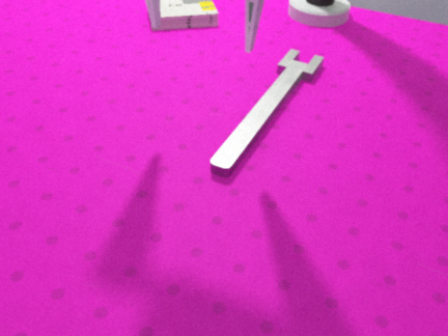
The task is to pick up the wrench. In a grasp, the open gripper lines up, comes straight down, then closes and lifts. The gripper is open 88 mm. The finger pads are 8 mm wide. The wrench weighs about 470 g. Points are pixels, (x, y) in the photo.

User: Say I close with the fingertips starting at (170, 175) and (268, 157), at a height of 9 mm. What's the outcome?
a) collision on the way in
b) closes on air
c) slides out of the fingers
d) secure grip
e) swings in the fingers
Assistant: c
